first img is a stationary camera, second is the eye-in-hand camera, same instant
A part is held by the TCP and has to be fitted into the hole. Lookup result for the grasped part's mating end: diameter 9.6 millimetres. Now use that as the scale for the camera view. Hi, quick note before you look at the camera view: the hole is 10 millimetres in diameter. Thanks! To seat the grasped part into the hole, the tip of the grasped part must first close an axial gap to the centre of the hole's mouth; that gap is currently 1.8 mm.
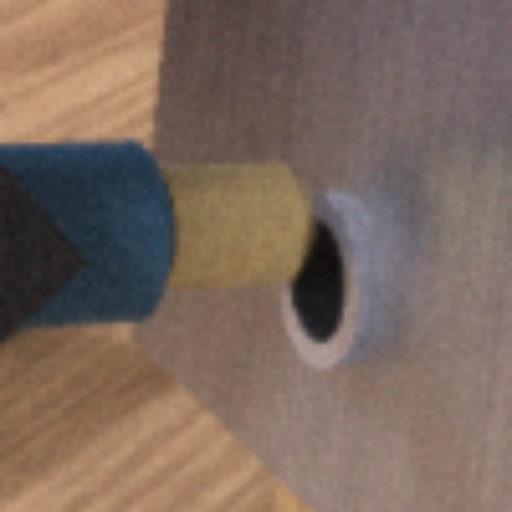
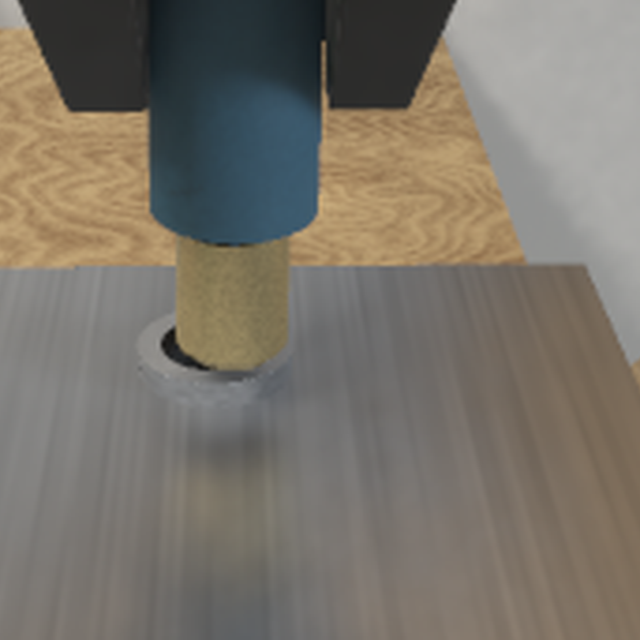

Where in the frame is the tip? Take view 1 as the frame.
x=295, y=222
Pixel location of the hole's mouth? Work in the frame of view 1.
x=317, y=280
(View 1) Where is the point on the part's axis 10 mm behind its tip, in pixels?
x=181, y=228
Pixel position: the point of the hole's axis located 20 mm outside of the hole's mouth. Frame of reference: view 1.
x=86, y=300
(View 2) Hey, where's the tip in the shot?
x=231, y=351
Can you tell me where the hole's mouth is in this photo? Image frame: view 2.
x=215, y=343
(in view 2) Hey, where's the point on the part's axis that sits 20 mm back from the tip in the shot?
x=234, y=140
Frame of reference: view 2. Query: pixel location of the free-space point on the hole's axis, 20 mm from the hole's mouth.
x=213, y=137
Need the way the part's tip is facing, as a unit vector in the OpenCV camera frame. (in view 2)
[-0.01, 0.91, 0.41]
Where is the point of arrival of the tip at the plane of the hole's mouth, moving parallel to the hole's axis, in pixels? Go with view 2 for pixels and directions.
x=232, y=369
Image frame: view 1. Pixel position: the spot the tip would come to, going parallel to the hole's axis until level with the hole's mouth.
x=315, y=220
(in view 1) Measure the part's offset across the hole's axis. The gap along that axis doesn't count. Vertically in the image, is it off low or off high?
High
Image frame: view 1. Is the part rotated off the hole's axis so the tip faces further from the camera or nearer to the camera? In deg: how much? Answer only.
0°
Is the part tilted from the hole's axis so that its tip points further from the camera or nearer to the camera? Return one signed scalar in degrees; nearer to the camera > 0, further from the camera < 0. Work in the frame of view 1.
0
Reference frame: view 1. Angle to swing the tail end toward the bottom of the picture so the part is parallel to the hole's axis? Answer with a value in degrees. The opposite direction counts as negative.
1
